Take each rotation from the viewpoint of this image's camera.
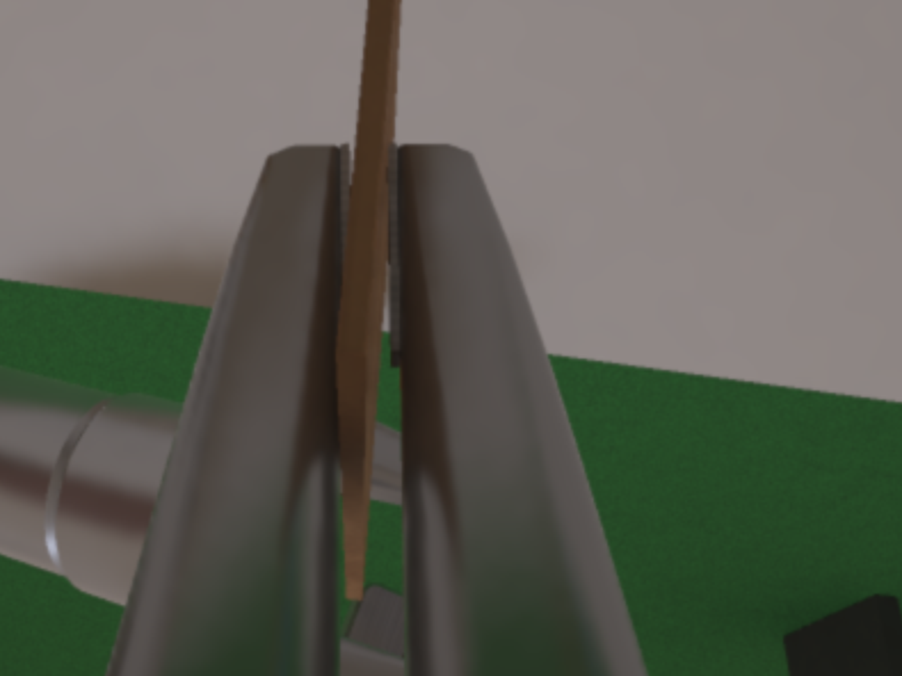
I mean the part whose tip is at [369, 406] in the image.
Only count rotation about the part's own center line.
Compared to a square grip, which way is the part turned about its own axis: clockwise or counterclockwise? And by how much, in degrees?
Clockwise, 5°
